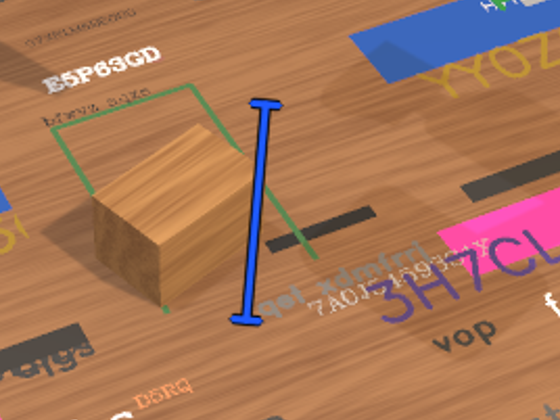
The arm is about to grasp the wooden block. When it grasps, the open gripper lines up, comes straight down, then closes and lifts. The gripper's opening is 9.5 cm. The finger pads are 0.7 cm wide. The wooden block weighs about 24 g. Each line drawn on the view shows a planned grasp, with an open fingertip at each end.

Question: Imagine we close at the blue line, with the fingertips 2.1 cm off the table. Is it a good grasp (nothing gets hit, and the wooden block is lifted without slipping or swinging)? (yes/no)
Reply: no
